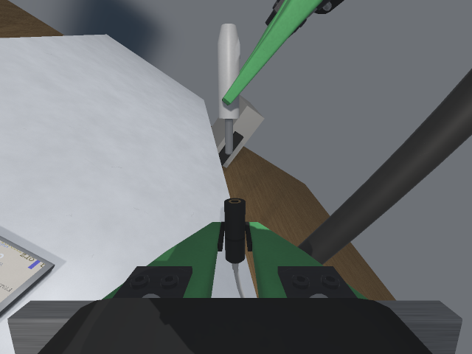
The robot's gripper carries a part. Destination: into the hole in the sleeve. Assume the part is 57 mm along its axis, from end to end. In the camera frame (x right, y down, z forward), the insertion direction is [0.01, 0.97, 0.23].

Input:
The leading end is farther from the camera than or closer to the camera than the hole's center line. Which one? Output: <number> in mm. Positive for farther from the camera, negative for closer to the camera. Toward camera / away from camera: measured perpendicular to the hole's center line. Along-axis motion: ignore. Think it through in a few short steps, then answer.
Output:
Leading end at [229, 154], hole at [234, 201]
Gap along the axis ≈ 24.0 mm
Pushed straight in, it lands at [229, 197]
Its miss has a component of 3.6 px farther from the camera
Scale that way ≈ 0.58 px/mm
Offset = 3.6 / 0.58 = 6.2 mm
=> +6.2

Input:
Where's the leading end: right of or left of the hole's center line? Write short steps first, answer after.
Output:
Leading end at [229, 154], hole at [234, 201]
Gap along the axis ≈ 24.0 mm
Pushed straight in, it lands at [229, 197]
Its miss has a component of 5.2 px left
Scale that way ≈ 1.87 px/mm
Offset = 5.2 / 1.87 = 2.8 mm
=> Left

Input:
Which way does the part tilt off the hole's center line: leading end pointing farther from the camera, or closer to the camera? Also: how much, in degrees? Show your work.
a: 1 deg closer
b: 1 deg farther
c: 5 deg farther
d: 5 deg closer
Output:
If it were straight, the part would be seen about 84° from end-on
It's seen about 79° from end-on
Its back end leans 84 - 79 = 5° closer to the camera, so its leading end points farther from the camera
=> c
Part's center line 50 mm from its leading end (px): [228, 44]
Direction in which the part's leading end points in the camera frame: [-0.01, 0.95, 0.32]
